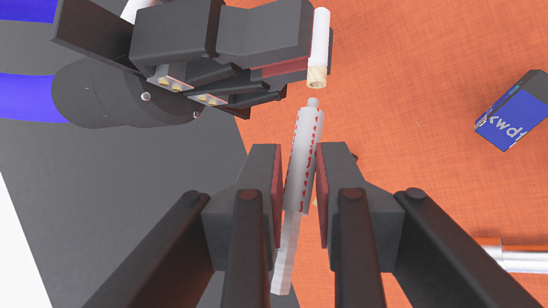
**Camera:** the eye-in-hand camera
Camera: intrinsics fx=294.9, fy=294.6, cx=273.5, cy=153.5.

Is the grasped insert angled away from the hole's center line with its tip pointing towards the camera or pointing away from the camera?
Away
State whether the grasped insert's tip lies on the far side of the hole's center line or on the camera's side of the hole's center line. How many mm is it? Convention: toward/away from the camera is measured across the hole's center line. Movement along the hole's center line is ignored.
Far side, 1 mm
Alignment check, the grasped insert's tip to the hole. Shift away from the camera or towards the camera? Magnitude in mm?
Towards, 1 mm
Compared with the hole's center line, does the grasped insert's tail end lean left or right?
Left
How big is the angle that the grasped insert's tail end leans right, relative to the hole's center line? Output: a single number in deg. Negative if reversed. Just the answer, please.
-6
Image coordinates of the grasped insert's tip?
[313, 100]
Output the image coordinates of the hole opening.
[316, 85]
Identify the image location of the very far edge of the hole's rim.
[316, 87]
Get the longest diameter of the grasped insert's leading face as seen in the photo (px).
11 px
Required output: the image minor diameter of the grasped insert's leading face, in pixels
5 px
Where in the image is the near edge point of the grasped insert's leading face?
[313, 97]
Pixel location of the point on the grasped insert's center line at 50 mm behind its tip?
[291, 228]
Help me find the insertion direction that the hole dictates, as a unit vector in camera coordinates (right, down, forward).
[0.08, -0.99, 0.15]
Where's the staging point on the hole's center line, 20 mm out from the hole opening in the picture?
[313, 134]
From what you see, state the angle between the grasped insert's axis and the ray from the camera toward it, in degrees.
63°
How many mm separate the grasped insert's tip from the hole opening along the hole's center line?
6 mm
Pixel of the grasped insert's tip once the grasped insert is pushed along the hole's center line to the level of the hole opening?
[314, 85]
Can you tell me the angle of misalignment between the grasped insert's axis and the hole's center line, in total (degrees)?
10°
